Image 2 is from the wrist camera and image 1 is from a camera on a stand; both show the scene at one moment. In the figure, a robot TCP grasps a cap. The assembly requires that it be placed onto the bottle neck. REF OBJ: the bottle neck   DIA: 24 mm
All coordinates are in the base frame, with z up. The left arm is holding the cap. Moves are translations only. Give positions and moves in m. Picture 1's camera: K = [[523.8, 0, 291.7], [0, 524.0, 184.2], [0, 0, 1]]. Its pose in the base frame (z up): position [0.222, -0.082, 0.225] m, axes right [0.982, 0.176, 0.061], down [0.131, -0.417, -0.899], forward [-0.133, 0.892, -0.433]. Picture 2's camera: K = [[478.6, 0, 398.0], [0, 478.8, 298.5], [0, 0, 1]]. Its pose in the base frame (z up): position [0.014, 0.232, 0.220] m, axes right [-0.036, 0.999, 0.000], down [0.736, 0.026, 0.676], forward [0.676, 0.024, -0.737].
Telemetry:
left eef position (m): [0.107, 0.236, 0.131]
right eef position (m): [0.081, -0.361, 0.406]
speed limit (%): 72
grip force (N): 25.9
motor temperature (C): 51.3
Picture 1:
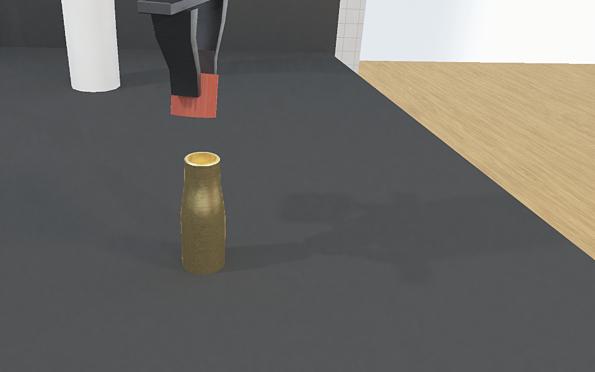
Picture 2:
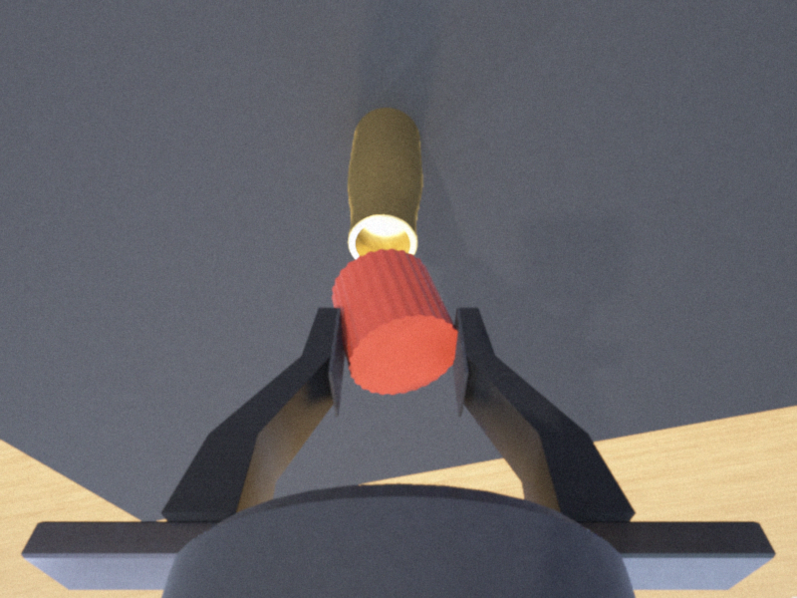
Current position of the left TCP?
[0.107, 0.236, 0.131]
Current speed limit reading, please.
72%
